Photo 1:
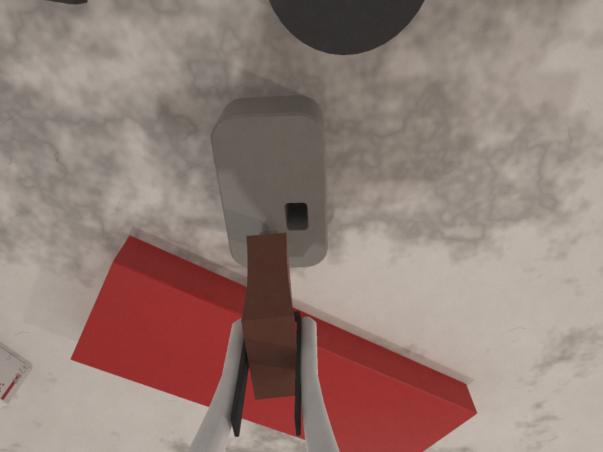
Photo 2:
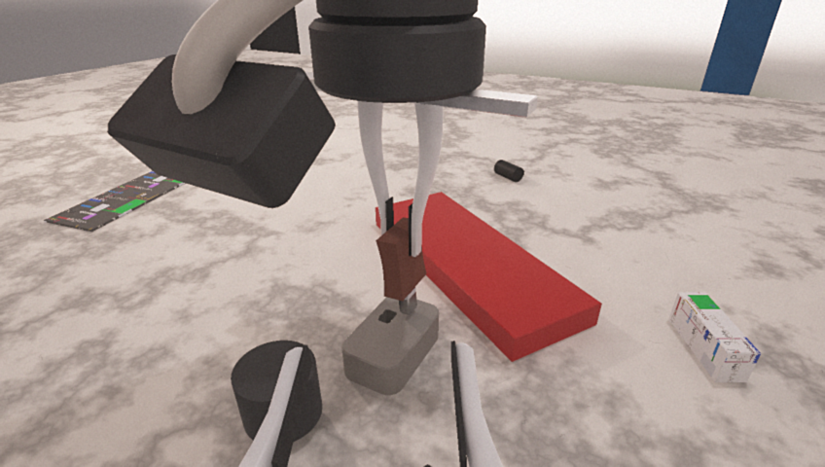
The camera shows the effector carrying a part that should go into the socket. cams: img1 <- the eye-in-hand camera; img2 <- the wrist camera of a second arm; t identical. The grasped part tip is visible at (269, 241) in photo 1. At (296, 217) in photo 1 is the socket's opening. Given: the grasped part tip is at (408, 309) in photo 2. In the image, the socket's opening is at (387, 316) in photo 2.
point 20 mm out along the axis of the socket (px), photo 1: (295, 250)
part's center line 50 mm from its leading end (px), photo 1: (273, 351)
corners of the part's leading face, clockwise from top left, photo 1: (260, 231), (277, 230), (279, 250), (262, 252)
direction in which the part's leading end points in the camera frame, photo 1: [-0.08, -0.53, 0.85]
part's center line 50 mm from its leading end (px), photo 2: (400, 234)
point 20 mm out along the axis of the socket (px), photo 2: (386, 288)
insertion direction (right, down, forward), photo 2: [0.01, 0.86, 0.50]
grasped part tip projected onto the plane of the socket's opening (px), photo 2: (409, 313)
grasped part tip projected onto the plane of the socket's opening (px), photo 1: (270, 237)
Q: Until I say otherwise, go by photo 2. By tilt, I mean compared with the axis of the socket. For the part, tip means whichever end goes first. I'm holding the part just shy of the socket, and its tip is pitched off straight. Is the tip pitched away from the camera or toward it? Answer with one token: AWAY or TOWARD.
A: TOWARD
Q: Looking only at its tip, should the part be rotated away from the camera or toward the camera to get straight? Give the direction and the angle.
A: Away from the camera, 2°
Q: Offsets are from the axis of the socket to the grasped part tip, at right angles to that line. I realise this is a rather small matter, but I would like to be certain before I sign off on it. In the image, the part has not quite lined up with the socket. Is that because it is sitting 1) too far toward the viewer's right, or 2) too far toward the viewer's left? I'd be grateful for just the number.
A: 1
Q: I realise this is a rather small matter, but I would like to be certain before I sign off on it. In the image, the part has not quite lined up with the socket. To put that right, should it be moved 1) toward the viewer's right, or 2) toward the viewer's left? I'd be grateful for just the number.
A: 2
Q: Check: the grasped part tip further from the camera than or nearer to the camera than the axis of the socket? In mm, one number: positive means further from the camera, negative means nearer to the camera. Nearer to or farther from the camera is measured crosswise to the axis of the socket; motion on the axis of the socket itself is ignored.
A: 2.0
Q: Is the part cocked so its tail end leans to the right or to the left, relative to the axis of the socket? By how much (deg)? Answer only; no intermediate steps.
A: left, 5°
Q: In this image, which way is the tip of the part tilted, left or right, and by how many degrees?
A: Right, 5 degrees
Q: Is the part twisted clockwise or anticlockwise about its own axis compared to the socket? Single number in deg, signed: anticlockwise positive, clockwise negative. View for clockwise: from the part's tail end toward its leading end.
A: 0
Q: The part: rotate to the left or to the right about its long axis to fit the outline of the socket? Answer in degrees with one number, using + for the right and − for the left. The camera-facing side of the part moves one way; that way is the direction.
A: 0
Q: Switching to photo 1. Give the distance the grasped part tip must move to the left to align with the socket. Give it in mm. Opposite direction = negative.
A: -8.6
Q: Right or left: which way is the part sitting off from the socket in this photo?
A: left
